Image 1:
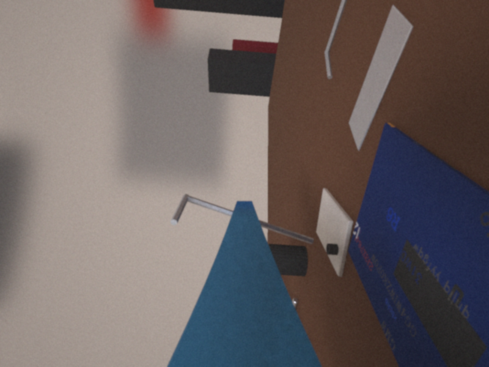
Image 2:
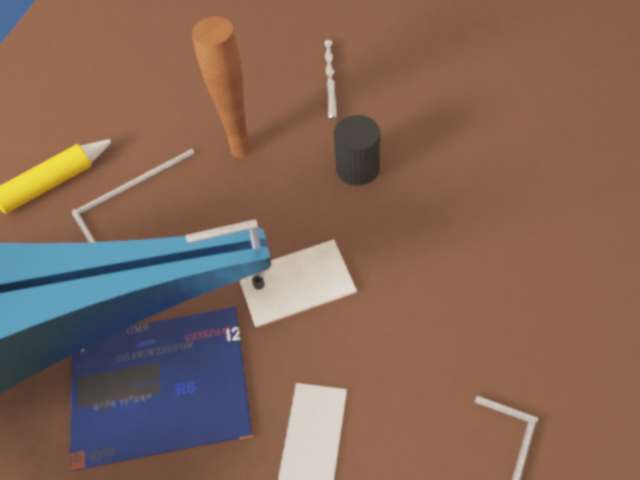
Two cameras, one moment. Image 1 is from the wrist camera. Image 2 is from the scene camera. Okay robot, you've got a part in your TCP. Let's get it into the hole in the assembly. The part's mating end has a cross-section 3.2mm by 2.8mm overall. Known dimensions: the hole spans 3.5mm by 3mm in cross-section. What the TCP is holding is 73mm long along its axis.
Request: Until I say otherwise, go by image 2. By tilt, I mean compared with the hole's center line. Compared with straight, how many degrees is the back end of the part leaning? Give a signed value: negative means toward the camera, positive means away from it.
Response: -16°

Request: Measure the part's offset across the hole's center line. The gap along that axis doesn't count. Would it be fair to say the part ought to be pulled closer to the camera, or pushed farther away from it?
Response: pushed

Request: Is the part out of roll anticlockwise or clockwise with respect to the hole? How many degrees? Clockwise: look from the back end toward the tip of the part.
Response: Hard to tell from this view: somewhere between 28 deg clockwise and 13 deg anticlockwise. A closer look or another angle would help.

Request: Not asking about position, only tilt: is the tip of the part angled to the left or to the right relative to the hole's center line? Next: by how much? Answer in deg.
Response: 1 deg left

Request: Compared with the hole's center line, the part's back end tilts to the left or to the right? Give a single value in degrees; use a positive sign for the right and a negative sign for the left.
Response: 1
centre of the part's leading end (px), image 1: [312, 241]
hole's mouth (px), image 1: [327, 248]
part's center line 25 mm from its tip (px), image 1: [269, 226]
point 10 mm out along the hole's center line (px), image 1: [309, 247]
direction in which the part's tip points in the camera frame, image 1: [0.94, 0.33, 0.11]
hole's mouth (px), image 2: [257, 279]
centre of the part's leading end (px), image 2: [261, 274]
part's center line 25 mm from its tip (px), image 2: [258, 259]
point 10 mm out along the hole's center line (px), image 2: [254, 269]
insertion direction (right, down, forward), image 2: [0.07, 0.55, 0.83]
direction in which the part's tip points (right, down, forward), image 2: [-0.03, 0.31, 0.95]
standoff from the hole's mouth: 8 mm
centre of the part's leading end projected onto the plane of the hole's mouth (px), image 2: [263, 282]
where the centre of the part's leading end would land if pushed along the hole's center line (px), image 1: [327, 242]
